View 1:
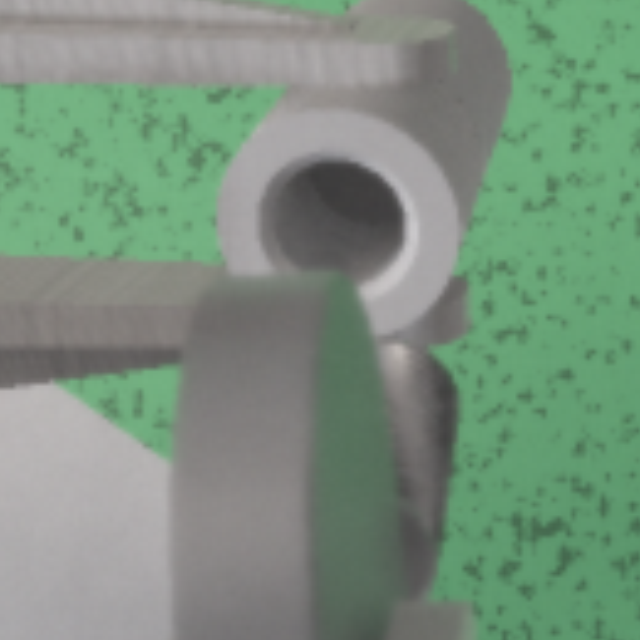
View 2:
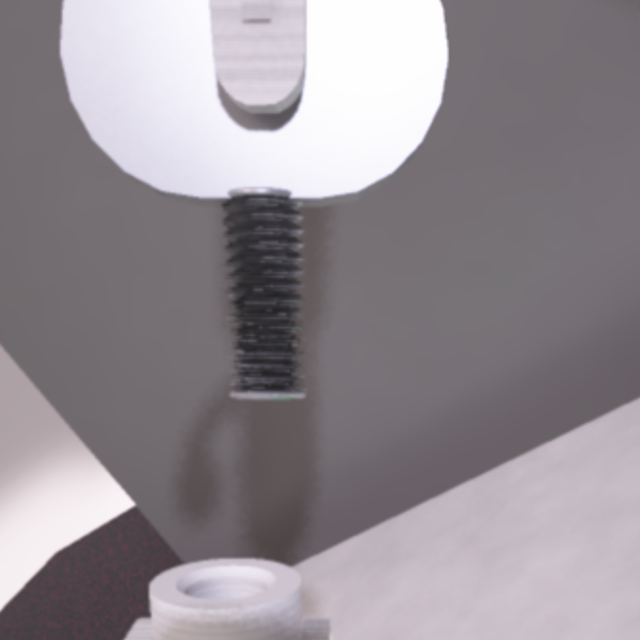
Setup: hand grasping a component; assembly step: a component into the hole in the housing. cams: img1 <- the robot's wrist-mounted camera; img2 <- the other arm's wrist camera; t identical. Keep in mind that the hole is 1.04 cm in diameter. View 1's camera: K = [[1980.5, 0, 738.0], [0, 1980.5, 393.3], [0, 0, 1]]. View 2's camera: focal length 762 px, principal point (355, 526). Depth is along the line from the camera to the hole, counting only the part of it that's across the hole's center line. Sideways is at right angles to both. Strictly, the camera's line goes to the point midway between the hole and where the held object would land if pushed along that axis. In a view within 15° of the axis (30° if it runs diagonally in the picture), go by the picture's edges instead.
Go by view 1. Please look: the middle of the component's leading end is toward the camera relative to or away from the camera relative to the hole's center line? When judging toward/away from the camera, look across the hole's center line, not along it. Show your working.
View 1: leading end at (389, 401), hole at (338, 228)
View 2: leading end at (268, 397), hole at (226, 581)
Let g be the gap along the axis, d the offset away from view 1's camera, and s the offset to the right in view 1
s ≈ 8.4 mm
In view 1 it looks 8.9 mm out along the axis: 0.35 g + 0.93 d - 0.07 s = 8.9
In view 2 it looks 23.0 mm out along the axis: 0.94 g - 0.2 d + 0.27 s = 23.0
Solving: g = 22.4 mm, d = 1.8 mm
So: Away
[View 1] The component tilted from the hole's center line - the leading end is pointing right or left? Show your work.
Leading end at (389, 401)
30 mm back along its center line: (339, 613)
If it were straight, that would be at (311, 616)
The difference has a component of 23.9 px right
At about 18.55 px/mm, that's 23.9 / 18.55 = 1.3 mm
Its back end leans asin(1.3 / 30) = 2° that way, so its leading end points left
So: Left
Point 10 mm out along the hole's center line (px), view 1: (315, 270)
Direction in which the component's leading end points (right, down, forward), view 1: [-0.07, -0.38, 0.92]
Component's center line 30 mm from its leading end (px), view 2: (260, 140)
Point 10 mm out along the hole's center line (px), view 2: (222, 504)
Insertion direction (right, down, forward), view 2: [0.00, 0.96, 0.27]
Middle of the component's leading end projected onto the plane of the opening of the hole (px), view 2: (273, 564)
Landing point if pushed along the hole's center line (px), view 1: (429, 290)
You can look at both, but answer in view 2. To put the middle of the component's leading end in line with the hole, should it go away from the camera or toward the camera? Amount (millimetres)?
Toward, 5.9 mm
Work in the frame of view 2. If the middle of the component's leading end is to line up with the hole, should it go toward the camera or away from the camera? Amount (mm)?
Toward, 5.9 mm
